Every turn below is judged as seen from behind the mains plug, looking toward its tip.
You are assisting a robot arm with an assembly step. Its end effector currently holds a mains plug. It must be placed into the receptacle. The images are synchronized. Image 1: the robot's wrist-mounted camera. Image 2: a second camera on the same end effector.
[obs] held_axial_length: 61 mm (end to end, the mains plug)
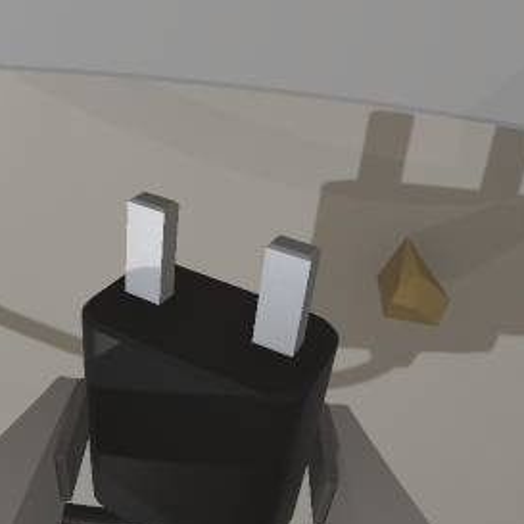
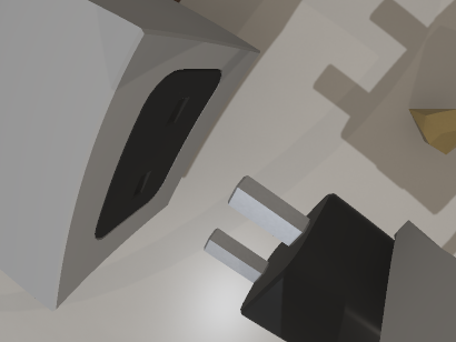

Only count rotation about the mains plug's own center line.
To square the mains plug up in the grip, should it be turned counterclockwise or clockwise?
clockwise
